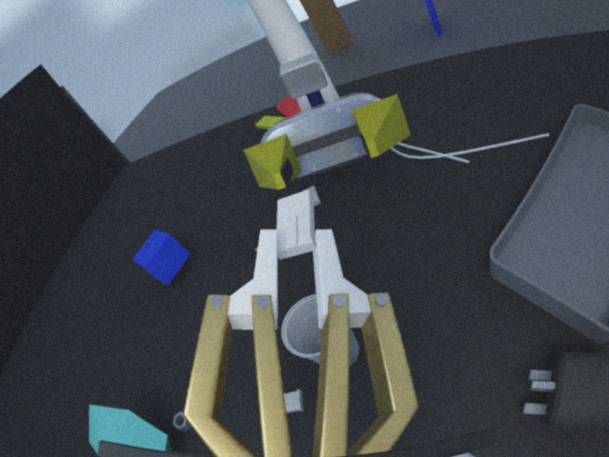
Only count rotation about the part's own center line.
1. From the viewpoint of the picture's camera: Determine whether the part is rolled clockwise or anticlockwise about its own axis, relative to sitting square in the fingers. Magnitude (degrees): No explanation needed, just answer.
29 deg anticlockwise
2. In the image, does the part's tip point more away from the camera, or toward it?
Away
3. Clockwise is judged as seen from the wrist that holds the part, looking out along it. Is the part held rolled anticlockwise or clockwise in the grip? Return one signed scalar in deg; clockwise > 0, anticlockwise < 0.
-29
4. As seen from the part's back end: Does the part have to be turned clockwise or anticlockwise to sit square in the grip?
Clockwise
